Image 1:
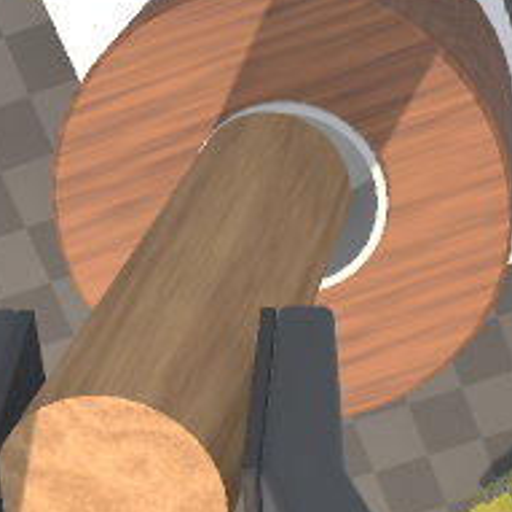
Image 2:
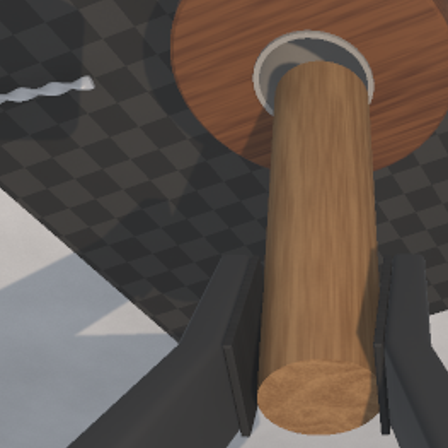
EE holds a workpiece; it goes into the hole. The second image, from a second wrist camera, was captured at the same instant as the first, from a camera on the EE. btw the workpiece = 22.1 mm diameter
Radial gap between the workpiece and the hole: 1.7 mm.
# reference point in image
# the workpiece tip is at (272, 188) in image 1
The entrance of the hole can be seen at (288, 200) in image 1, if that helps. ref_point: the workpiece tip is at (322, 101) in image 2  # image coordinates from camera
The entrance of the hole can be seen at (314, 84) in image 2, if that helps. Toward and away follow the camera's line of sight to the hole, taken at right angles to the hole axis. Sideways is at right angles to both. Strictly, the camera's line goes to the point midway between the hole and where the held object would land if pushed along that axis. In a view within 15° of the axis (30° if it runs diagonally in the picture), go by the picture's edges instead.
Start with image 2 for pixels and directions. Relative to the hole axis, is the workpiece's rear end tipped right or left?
Right

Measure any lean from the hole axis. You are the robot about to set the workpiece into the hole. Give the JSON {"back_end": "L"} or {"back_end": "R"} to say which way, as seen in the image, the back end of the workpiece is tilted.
{"back_end": "R"}

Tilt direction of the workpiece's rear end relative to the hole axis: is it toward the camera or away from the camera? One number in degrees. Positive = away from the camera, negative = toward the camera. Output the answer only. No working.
-1

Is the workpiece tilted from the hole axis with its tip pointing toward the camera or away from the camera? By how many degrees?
Away, 1 degree

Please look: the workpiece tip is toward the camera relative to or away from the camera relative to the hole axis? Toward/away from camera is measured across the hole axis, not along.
Away

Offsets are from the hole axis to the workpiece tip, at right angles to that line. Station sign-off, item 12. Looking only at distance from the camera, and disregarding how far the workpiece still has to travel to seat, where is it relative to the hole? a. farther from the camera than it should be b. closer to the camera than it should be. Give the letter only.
a

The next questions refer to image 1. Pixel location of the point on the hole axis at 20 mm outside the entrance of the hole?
(269, 250)

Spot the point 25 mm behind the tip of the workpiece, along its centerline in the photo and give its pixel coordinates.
(238, 253)

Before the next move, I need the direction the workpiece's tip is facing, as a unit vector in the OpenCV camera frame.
[0.05, -0.43, 0.90]

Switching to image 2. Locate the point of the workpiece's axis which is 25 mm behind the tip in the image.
(322, 167)

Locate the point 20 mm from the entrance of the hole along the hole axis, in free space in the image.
(309, 137)

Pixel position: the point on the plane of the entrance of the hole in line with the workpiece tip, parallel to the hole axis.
(322, 94)

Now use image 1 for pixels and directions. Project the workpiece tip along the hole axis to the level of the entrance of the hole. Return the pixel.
(275, 182)
